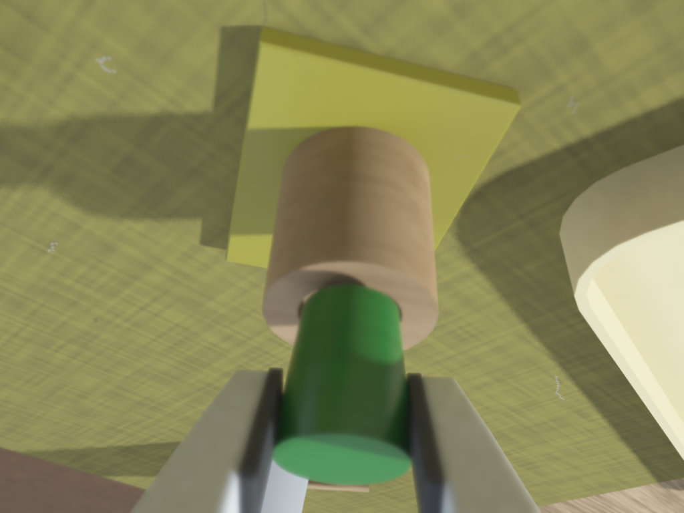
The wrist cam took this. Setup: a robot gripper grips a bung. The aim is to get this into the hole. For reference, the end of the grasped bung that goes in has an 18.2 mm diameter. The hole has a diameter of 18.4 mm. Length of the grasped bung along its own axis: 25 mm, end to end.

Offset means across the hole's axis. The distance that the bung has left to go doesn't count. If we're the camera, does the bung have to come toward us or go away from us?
away from us
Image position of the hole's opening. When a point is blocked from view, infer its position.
(349, 315)
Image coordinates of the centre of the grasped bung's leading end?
(350, 313)
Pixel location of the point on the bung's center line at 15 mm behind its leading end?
(345, 397)
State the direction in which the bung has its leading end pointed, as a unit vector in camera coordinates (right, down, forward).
[0.06, -0.78, 0.63]
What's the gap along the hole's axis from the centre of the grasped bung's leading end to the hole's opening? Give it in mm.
2.9 mm
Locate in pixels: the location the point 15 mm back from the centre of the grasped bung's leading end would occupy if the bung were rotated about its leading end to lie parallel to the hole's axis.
(347, 397)
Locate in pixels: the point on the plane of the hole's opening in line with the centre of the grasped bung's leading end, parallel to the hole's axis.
(351, 298)
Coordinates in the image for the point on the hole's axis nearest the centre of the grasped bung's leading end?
(349, 330)
